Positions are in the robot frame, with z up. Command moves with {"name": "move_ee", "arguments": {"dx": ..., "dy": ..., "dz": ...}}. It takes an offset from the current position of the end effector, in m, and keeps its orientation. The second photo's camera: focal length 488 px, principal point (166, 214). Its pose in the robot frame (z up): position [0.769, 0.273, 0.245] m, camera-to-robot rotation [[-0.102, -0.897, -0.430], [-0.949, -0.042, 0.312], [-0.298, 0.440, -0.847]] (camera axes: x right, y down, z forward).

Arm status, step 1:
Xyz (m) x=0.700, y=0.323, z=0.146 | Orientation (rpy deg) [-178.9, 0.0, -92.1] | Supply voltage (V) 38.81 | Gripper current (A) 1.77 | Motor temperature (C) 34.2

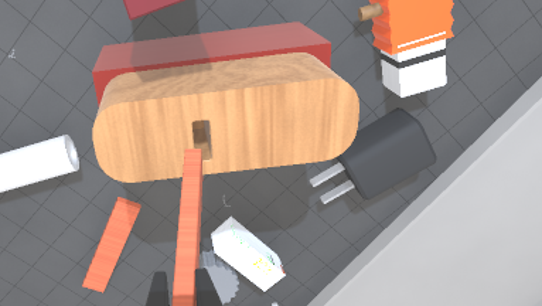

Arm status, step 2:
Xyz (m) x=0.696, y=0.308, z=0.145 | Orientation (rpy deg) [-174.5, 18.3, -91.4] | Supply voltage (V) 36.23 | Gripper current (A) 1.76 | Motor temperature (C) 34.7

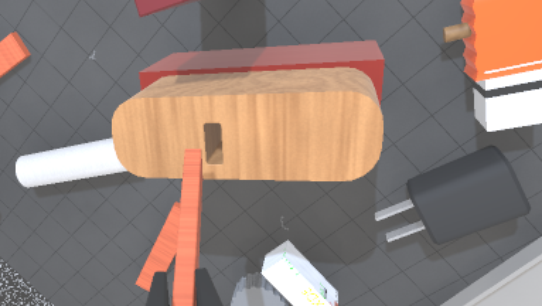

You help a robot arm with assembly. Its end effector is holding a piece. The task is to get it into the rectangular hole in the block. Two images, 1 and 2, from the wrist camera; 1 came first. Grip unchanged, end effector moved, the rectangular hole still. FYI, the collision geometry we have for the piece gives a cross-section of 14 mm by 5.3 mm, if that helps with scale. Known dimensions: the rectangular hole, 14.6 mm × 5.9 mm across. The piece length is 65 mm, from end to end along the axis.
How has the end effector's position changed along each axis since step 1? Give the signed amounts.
x=-0.004, y=-0.015, z=-0.001
